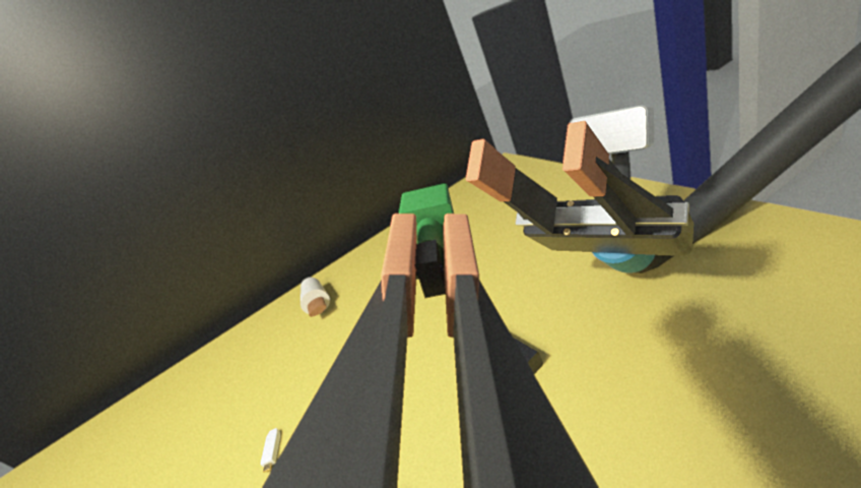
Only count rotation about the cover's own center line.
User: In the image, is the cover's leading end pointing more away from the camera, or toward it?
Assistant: away
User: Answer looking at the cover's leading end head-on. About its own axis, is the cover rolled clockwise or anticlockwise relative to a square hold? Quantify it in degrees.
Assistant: 13.7° clockwise
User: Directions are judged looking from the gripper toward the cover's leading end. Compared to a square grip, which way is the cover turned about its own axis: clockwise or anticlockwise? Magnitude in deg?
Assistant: 13.7° anticlockwise
